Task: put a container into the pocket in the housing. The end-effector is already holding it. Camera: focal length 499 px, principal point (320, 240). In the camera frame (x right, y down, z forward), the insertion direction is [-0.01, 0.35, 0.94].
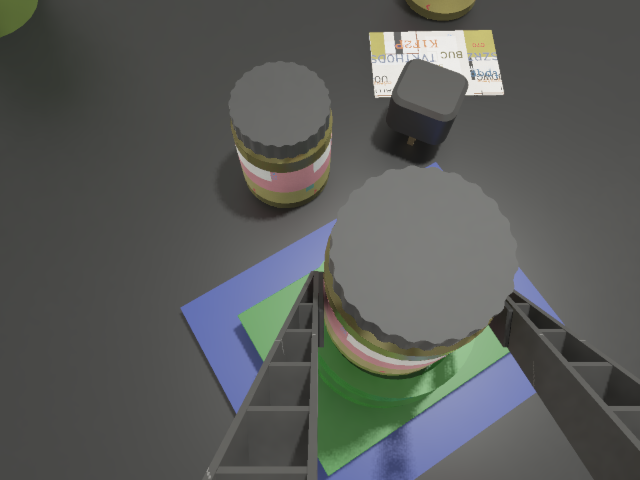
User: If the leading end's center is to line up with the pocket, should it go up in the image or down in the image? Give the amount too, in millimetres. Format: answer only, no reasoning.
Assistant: 0.9 mm up
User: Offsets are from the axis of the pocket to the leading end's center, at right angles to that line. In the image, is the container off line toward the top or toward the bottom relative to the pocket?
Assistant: Toward the bottom
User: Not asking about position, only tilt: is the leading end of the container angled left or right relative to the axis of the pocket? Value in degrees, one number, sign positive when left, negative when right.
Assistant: 0
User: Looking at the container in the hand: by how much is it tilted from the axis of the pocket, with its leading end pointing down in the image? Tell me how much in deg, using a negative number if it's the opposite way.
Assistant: 0
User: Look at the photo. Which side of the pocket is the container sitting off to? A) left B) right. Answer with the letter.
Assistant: A
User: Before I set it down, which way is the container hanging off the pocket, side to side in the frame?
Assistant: Left
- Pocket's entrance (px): (392, 309)
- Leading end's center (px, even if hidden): (389, 307)
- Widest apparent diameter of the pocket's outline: 139 px
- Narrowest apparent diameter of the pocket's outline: 131 px
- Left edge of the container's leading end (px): (327, 307)
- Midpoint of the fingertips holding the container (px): (399, 287)
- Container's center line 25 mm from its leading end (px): (398, 291)
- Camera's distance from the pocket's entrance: 20.9 cm
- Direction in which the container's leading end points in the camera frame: [0.00, 0.35, 0.94]
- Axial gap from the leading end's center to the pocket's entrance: 6.7 mm
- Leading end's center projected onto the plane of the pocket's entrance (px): (386, 311)
